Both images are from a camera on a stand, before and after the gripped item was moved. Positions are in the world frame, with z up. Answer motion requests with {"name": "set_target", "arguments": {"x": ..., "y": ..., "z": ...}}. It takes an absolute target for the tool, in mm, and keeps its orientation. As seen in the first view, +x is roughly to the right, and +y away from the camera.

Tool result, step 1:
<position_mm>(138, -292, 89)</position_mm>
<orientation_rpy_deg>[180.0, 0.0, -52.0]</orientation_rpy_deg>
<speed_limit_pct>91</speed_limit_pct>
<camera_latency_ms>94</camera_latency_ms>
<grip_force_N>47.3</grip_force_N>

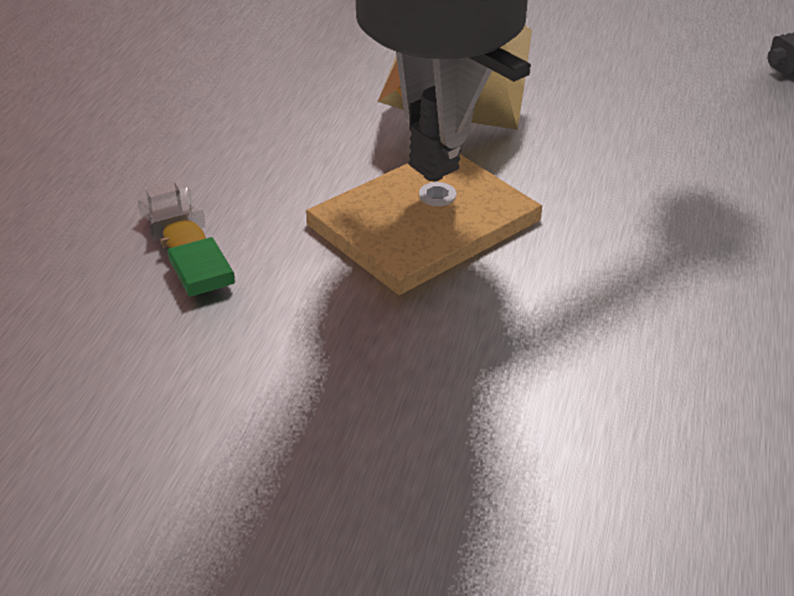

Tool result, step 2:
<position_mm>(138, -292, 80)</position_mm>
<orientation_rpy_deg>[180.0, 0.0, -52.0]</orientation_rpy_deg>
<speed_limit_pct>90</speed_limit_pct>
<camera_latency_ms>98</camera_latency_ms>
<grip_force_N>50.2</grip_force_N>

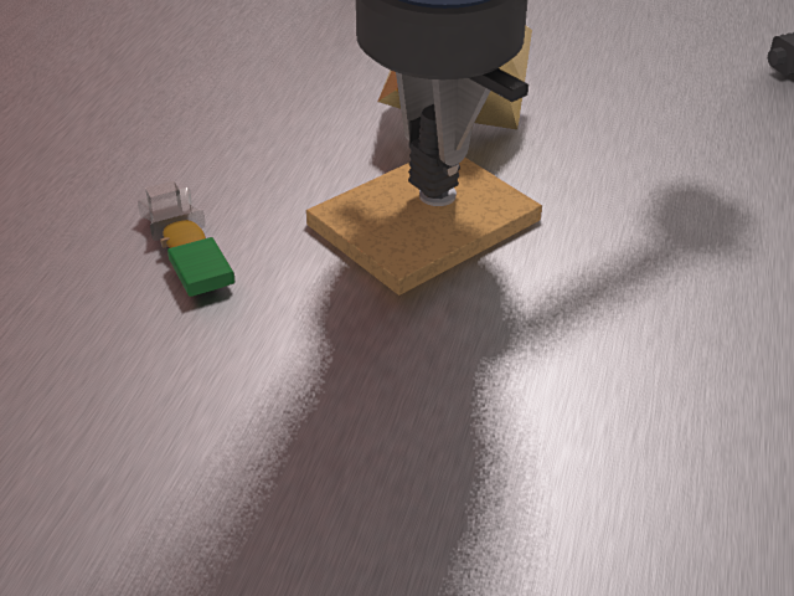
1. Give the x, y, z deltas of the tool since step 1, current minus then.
(0, 0, -9)
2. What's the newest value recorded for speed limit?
90%
